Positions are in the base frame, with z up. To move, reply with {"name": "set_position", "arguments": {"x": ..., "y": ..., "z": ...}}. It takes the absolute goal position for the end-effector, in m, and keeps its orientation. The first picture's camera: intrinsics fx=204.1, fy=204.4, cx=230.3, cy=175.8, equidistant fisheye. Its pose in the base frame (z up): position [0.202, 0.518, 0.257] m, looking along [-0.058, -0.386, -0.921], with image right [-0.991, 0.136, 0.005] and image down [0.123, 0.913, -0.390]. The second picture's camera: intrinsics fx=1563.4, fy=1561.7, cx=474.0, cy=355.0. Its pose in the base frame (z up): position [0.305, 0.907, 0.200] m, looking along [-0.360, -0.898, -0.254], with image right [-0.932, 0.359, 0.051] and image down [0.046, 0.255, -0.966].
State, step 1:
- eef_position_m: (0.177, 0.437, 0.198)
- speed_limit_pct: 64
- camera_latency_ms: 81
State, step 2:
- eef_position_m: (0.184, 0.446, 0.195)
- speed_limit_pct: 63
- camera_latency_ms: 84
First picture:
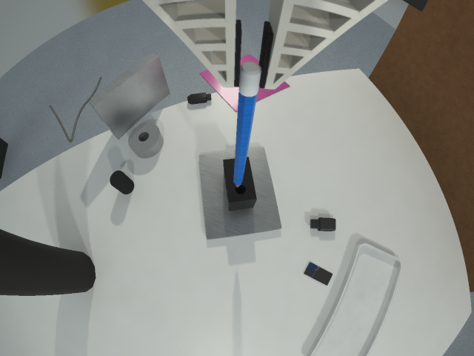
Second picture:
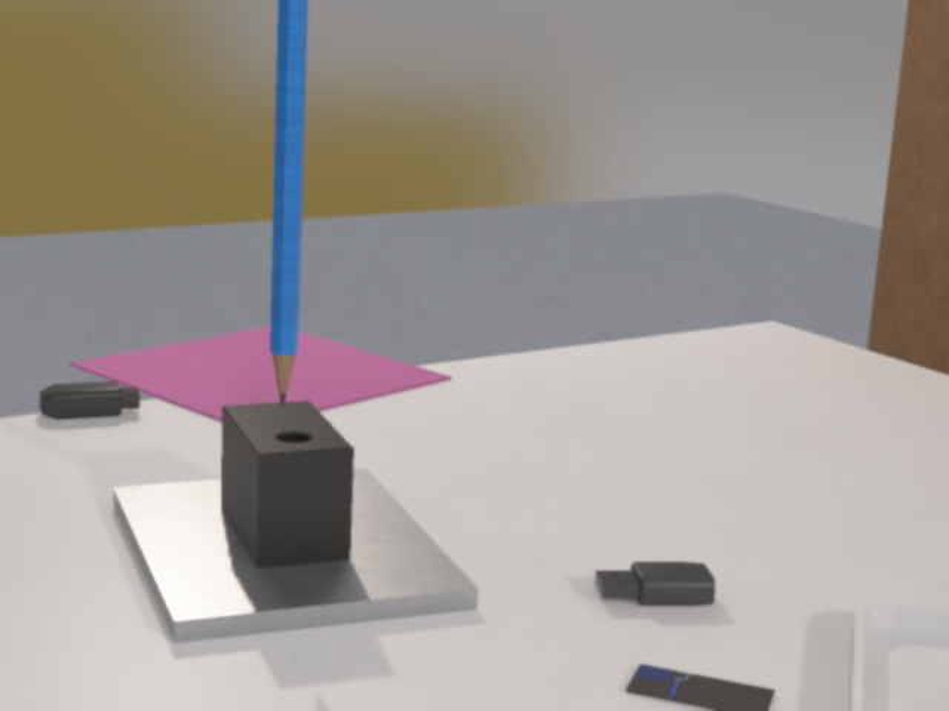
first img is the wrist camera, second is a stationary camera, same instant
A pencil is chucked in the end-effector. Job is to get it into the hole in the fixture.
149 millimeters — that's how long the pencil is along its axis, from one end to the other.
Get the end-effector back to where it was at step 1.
{"name": "set_position", "arguments": {"x": 0.177, "y": 0.437, "z": 0.198}}

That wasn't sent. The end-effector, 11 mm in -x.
{"name": "set_position", "arguments": {"x": 0.173, "y": 0.446, "z": 0.195}}

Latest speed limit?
63%
